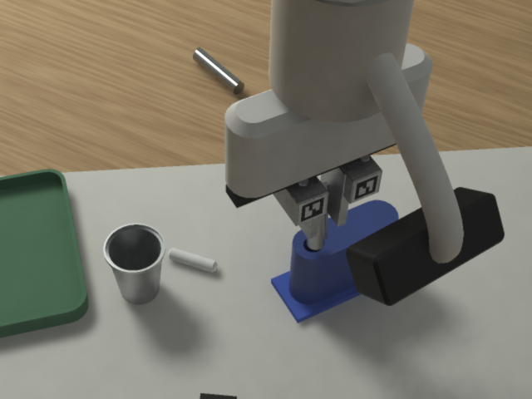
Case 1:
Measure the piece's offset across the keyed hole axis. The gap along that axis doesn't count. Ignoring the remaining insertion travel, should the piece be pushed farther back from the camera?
Yes.

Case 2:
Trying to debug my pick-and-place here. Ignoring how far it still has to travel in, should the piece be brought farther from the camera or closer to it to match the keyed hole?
Farther

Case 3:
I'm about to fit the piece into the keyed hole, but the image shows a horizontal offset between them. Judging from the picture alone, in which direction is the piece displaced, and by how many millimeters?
Right, 2 mm.

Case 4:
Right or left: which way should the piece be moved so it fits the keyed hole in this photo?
left
